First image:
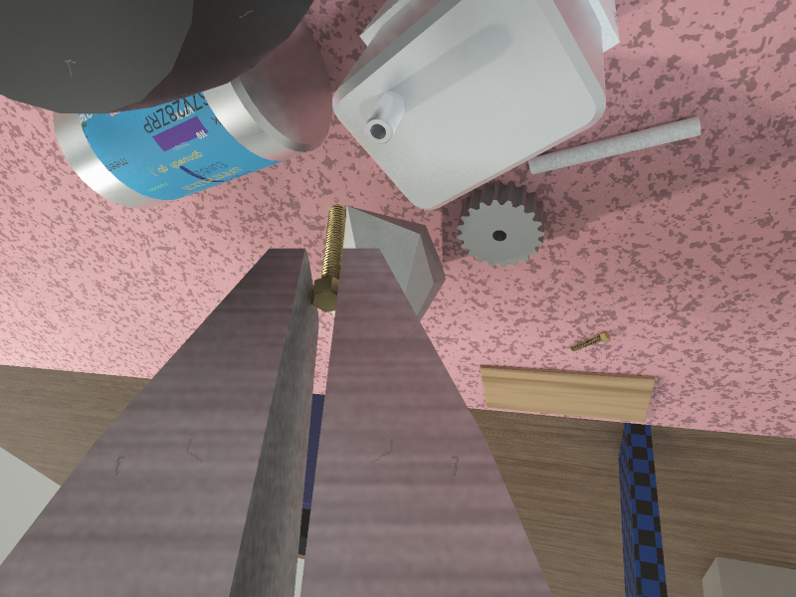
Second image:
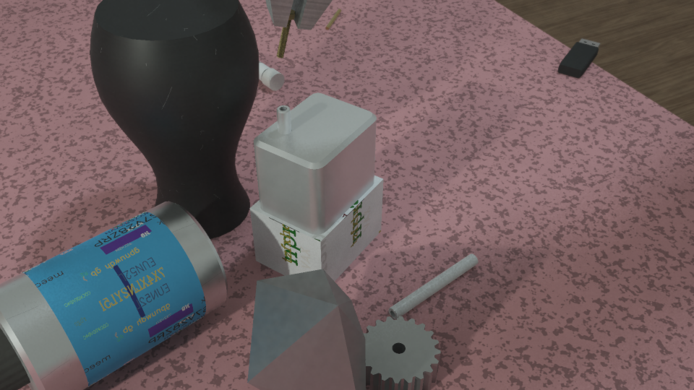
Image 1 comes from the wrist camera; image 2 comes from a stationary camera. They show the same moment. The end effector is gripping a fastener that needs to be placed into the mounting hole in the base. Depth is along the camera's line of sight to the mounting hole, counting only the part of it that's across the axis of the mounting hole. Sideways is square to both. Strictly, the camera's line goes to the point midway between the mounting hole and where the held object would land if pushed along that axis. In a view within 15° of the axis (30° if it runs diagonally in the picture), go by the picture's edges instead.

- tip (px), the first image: (337, 210)
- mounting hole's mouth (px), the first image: (378, 131)
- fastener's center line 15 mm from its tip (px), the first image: (330, 274)
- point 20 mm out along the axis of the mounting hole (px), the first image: (348, 188)
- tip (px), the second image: (279, 56)
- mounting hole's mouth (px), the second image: (283, 108)
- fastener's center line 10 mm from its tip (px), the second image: (284, 34)
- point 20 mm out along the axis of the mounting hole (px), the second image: (280, 68)
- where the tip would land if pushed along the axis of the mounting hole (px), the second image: (283, 109)
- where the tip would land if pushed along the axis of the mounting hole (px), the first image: (377, 133)
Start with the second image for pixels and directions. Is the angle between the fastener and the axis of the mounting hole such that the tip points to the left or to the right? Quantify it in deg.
14° left
